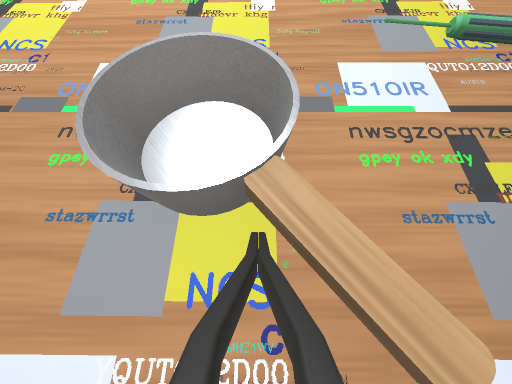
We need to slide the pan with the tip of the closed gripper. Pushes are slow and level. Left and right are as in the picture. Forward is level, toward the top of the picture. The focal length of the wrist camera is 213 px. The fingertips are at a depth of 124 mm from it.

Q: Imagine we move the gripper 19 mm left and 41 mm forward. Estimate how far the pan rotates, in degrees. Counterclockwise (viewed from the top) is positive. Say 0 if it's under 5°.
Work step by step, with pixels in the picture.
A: The push goes from (258, 242) to (228, 180).
In the picture, it goes mostly up.
The center of mass is at (210, 140). Projected to the push's height, it's at (213, 151).
The push's line passes through the center of mass.
Pushing up, through the center of mass, slides it with almost no turn.
Answer: 0
